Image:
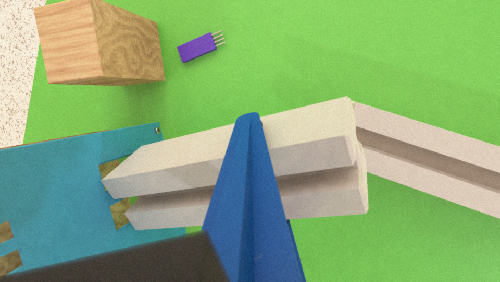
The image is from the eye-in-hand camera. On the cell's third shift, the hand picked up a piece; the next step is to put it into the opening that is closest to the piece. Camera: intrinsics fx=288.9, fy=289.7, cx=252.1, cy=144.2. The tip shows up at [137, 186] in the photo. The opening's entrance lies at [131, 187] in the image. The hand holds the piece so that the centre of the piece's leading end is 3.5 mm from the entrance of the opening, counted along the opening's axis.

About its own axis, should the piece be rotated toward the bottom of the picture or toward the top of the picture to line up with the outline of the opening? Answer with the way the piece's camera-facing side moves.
Up
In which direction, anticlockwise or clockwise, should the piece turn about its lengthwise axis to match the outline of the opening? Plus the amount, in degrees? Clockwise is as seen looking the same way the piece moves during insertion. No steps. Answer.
Clockwise, 19°
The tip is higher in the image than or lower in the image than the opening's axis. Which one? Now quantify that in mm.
Higher, 0.2 mm
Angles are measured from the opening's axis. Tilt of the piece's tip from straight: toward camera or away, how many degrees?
Away, 9°
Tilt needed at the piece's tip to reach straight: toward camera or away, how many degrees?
Toward, 9°
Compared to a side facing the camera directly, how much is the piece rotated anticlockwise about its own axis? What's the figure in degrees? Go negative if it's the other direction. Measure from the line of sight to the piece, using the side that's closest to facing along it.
31
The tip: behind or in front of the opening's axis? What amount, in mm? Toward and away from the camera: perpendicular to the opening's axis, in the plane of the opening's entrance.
Behind, 0.7 mm
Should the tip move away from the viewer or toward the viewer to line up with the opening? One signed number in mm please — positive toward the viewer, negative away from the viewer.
0.7
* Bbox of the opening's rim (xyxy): [99, 152, 156, 227]
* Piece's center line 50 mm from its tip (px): [212, 174]
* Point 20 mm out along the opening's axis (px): [162, 183]
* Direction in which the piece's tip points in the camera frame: [-0.89, 0.18, 0.43]
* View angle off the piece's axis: 42°
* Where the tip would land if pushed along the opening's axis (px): [132, 187]
